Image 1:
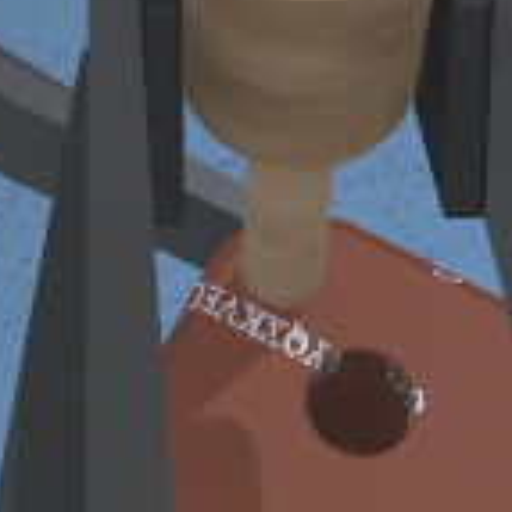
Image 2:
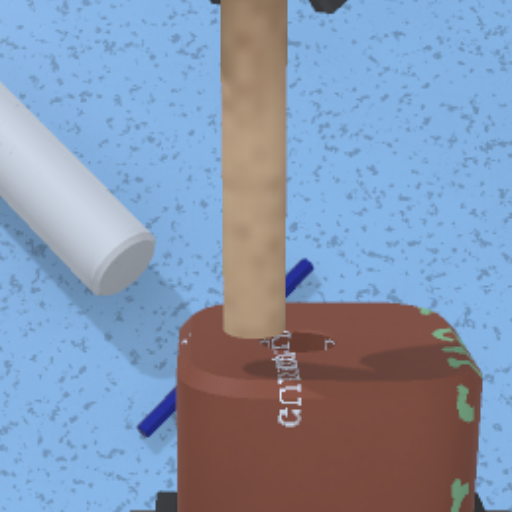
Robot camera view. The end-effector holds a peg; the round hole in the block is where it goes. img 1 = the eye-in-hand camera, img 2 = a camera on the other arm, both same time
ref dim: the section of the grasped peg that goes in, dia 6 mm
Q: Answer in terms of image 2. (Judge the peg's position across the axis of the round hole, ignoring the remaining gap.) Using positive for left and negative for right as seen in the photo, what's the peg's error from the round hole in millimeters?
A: +4.5 mm
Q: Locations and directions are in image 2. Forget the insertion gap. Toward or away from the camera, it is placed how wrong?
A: Too much toward the camera
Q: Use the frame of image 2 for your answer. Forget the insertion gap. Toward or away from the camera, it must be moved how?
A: Away from the camera
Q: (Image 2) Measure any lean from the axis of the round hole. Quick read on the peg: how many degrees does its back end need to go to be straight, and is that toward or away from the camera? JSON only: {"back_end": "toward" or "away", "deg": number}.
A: {"back_end": "away", "deg": 2}
